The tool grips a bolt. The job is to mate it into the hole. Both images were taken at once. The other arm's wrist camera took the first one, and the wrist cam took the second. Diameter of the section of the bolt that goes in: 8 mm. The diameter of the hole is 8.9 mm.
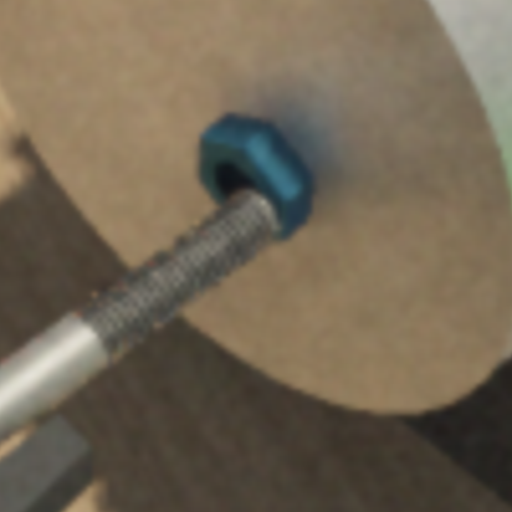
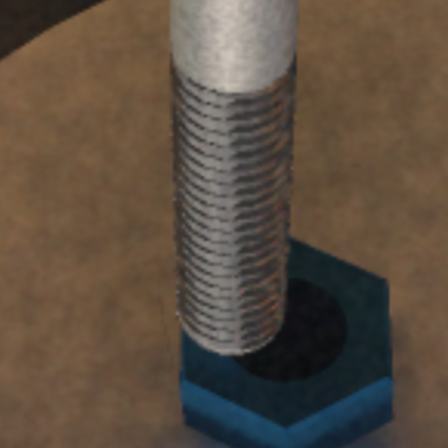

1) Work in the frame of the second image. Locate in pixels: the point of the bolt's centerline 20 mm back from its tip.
(232, 135)
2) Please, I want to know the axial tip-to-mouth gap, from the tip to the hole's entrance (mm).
0 mm
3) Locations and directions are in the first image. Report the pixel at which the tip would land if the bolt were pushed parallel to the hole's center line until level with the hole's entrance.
(260, 214)
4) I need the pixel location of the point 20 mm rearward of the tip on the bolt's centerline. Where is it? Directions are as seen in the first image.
(140, 302)
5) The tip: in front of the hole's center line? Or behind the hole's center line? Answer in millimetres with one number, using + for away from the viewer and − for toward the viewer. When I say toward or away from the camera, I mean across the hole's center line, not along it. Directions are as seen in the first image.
0
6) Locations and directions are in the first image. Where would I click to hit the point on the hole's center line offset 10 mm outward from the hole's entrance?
(183, 235)
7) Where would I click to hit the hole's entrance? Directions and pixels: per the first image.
(238, 190)
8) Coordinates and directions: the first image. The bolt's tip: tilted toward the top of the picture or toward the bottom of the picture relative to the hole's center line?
Down
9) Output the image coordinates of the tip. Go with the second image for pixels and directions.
(231, 310)
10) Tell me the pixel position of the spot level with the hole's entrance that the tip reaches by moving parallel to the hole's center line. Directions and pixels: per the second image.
(231, 313)
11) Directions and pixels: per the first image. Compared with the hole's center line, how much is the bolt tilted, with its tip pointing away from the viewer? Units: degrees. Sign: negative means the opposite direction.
-1.5
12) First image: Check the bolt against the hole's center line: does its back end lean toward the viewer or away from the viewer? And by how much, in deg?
Away, 1.5°
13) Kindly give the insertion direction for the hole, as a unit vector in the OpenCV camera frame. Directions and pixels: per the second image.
[0.06, 0.66, 0.75]
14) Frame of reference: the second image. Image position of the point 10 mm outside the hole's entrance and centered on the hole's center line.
(280, 246)
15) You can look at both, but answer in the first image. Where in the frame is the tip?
(259, 216)
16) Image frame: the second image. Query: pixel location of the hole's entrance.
(285, 328)
